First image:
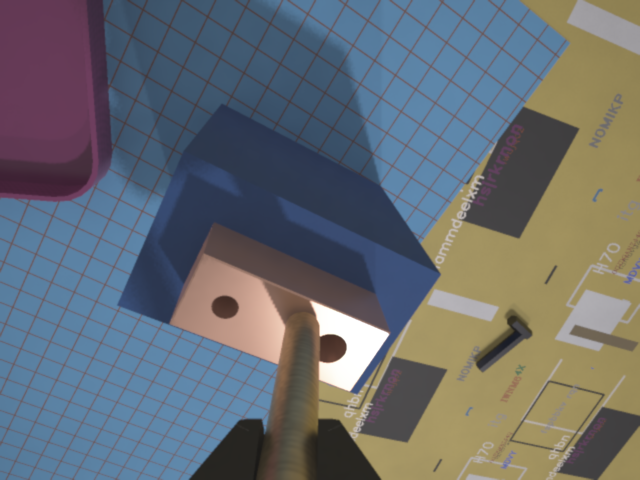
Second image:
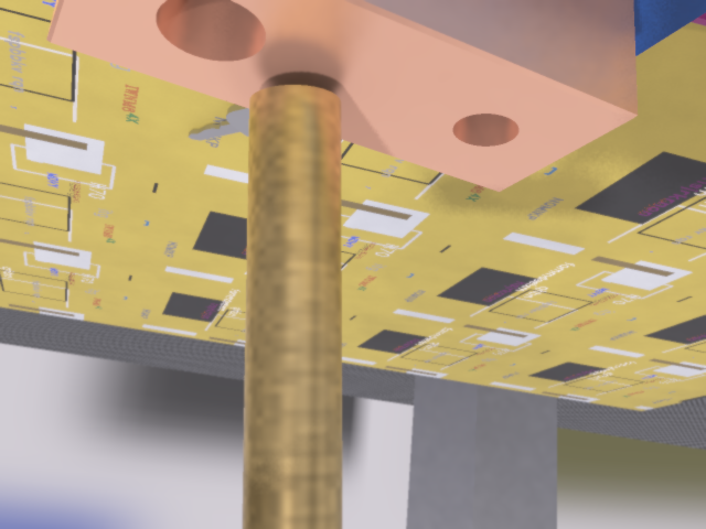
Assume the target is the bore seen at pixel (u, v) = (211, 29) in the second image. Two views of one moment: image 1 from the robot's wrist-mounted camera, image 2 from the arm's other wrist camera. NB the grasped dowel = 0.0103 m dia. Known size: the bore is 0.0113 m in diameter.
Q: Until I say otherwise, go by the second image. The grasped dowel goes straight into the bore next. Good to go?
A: Not yet. Tilt the grasped dowel's rear end 7.0° left and 8.9° toward the camera, pivoting on its tip. Move the grasped dowel 10 mm left and 8 mm toward the camera. Then guide it straight in.
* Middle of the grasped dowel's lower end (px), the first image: (302, 328)
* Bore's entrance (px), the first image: (329, 348)
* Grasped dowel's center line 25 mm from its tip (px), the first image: (298, 371)
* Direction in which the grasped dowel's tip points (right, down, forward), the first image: [0.00, -0.24, 0.97]
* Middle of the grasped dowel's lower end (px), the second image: (295, 102)
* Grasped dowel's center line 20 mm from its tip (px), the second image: (294, 278)
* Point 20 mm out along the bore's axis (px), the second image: (180, 207)
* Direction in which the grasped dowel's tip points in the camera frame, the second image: [-0.01, -0.98, 0.17]
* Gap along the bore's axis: 2 mm
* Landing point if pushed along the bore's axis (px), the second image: (297, 85)
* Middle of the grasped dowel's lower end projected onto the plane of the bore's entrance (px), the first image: (302, 323)
